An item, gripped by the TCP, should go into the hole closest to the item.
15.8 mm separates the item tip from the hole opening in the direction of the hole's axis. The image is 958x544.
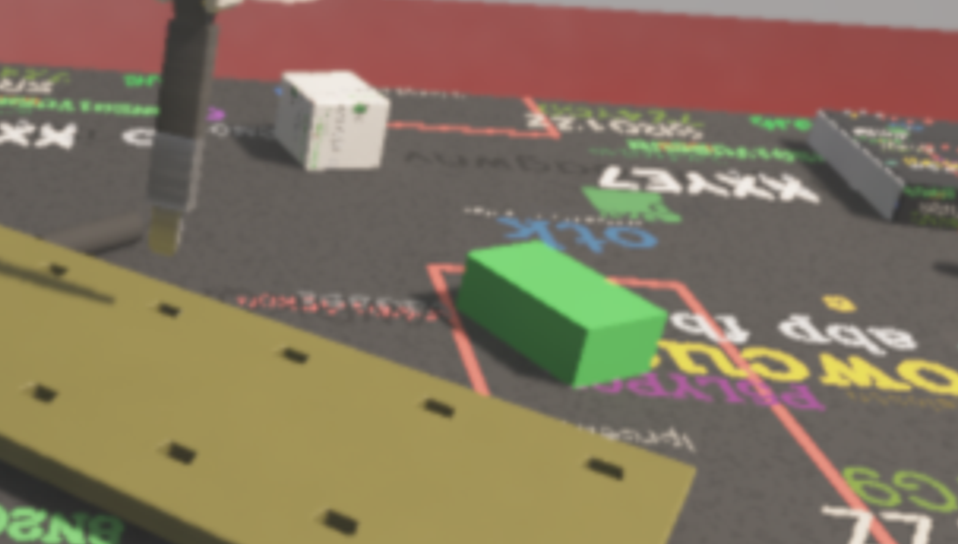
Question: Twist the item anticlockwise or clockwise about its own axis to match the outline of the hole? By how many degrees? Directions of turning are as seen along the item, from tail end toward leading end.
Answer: Can't tell exactly from this view: probably between 44 degrees clockwise and 4 degrees anticlockwise. A closer look or another angle would help.
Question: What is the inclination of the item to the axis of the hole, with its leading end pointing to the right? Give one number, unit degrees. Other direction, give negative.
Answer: -3
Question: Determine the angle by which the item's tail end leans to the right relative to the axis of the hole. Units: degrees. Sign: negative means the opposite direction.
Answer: 3
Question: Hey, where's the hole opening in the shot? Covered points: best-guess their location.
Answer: [165, 308]
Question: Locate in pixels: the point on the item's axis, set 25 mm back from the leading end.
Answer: [177, 147]
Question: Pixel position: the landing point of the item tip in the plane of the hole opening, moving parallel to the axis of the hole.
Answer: [159, 312]
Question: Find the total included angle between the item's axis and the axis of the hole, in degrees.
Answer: 6
